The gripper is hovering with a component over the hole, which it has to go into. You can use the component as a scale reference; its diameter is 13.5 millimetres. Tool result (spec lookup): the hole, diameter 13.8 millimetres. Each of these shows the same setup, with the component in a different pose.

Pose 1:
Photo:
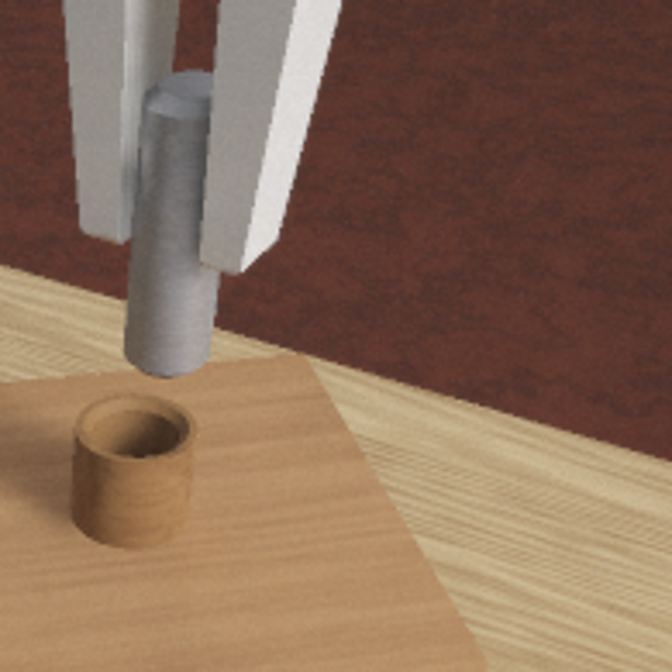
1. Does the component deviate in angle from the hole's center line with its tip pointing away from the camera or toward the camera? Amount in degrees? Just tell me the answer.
0°
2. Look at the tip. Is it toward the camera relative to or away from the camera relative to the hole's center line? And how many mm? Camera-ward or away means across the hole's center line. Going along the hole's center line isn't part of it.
away, 7 mm
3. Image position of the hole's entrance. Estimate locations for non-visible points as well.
[135, 427]
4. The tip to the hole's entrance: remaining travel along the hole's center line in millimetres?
8 mm

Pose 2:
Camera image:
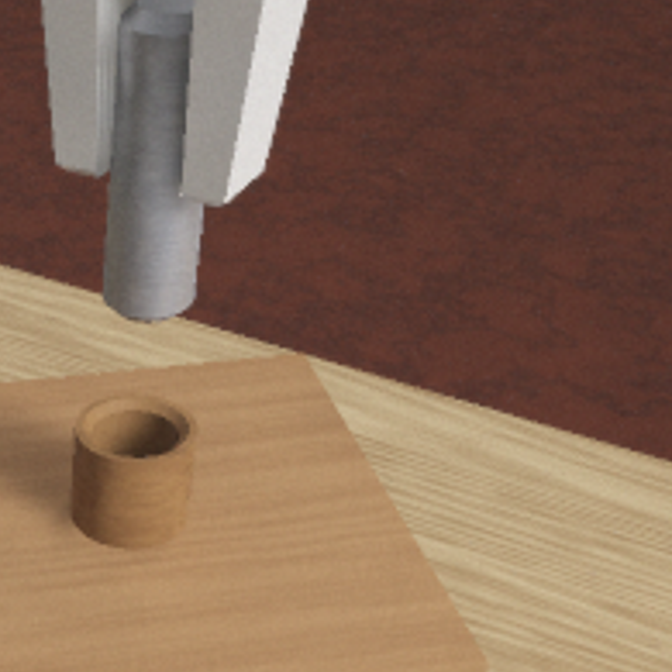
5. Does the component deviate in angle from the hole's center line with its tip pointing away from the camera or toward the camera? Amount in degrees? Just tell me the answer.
0°
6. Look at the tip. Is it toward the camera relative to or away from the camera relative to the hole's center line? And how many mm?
0 mm
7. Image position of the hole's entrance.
[135, 427]
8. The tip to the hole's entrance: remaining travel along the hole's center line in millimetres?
22 mm

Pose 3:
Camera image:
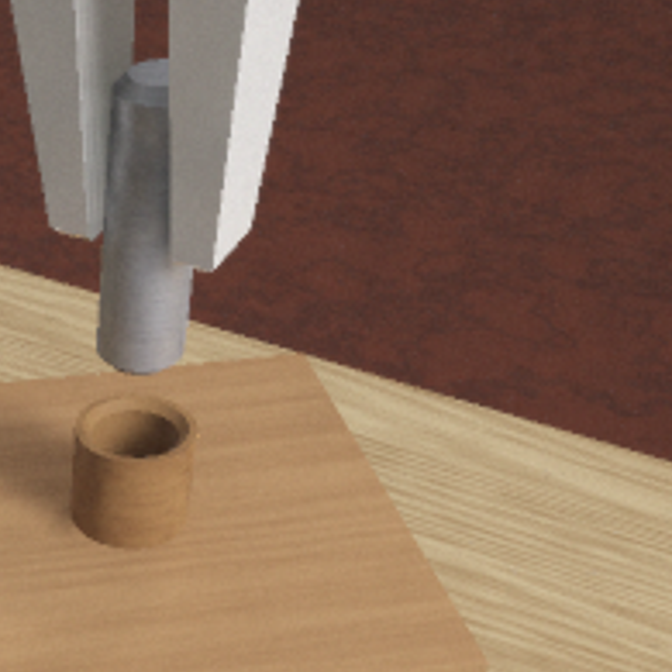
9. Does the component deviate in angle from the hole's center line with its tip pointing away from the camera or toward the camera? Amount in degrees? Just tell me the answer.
0°
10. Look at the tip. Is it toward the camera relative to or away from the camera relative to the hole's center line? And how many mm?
away, 2 mm
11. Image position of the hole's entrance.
[135, 427]
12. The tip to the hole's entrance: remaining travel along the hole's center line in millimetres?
12 mm

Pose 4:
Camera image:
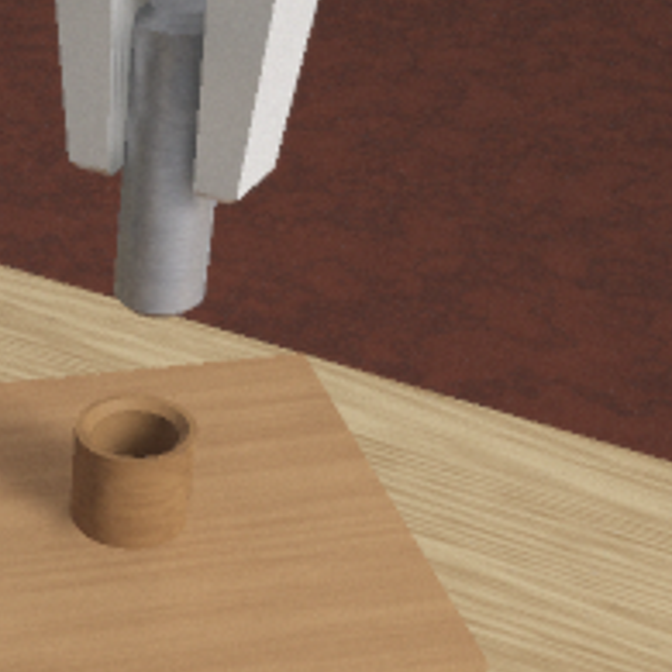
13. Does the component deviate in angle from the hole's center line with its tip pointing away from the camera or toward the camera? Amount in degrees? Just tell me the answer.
0°
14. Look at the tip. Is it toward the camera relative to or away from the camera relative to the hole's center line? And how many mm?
away, 4 mm
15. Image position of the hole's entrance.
[135, 427]
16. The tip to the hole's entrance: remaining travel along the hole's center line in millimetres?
21 mm

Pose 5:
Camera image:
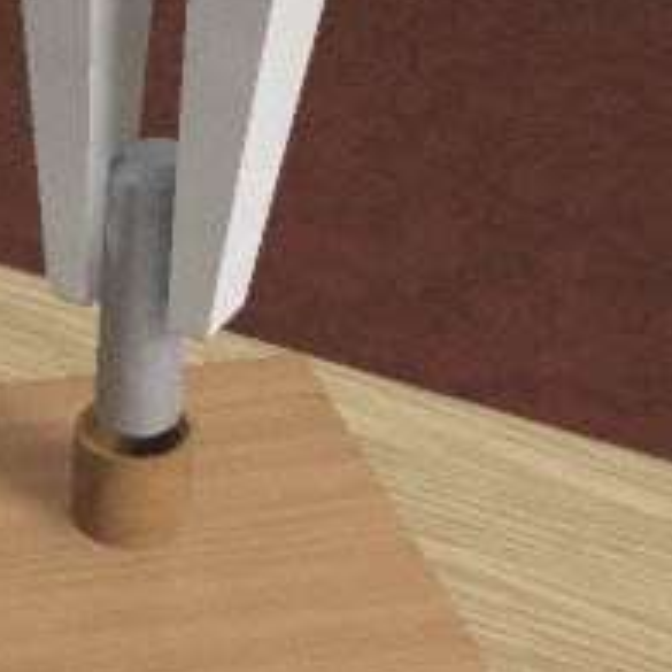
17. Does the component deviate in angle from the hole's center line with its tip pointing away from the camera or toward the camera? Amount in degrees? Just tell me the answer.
0°
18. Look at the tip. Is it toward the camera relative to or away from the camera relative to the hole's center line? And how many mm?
0 mm
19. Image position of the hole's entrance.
[135, 427]
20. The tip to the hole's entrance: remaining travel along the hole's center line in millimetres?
1 mm
